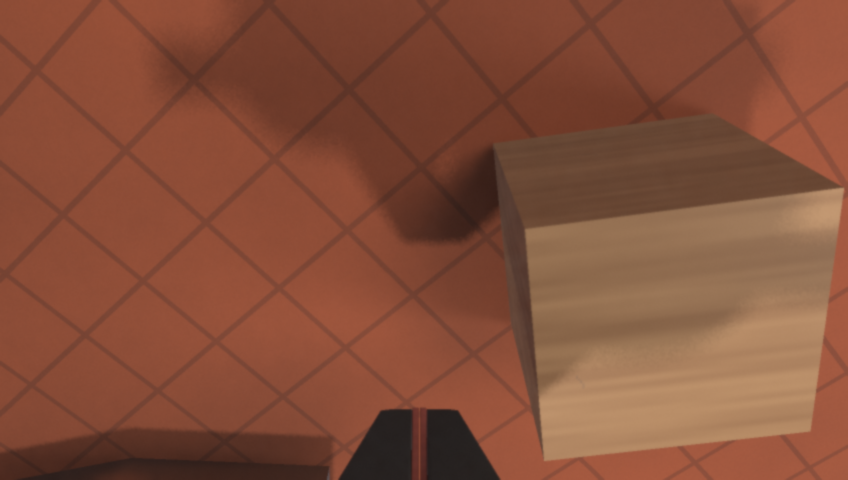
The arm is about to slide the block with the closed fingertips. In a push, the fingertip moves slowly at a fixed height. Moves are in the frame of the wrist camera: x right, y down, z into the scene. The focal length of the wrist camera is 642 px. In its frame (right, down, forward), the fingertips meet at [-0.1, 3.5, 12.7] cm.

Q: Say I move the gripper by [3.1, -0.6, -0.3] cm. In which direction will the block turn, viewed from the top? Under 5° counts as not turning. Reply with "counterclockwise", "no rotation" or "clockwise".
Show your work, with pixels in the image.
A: The push goes from [419, 418] to [577, 389].
In the image, it goes mostly right.
The center of mass is at [635, 272]. Projected to the push's height, it's at [667, 321].
The push's line passes below the center of mass.
Pushing right, below the center of mass, turns it counterclockwise.
Answer: counterclockwise

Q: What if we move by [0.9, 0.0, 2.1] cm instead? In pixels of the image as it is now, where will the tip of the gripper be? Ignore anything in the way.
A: [458, 393]

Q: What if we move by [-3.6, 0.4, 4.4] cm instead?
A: [284, 389]

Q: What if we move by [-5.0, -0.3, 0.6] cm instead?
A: [176, 398]
